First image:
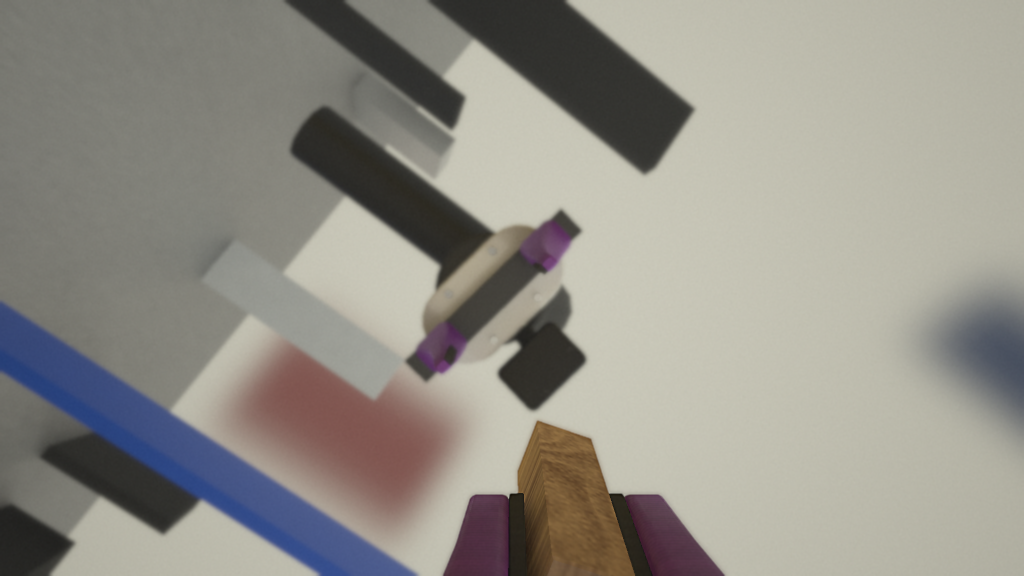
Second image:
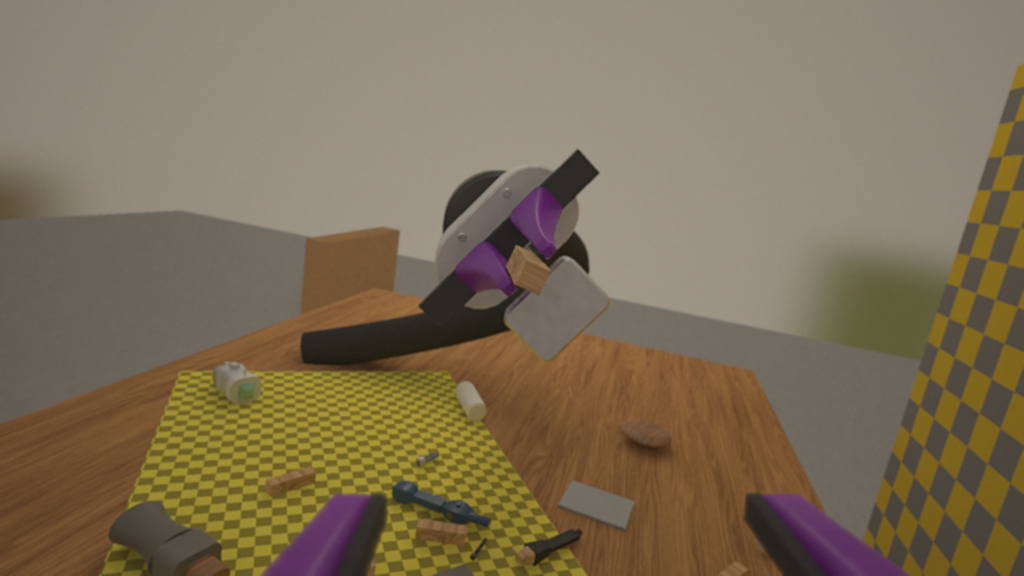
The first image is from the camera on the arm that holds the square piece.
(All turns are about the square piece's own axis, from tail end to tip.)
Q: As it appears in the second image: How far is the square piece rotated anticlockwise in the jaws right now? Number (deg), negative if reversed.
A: 20
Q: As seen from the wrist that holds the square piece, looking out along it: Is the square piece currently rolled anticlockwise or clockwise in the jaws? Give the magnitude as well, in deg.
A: Clockwise, 20 degrees
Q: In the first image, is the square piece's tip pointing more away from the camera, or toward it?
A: Away
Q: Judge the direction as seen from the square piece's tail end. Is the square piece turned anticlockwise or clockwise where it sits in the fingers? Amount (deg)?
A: Clockwise, 20 degrees
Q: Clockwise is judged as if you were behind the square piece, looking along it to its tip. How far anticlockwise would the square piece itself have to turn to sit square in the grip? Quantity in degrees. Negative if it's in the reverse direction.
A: 20
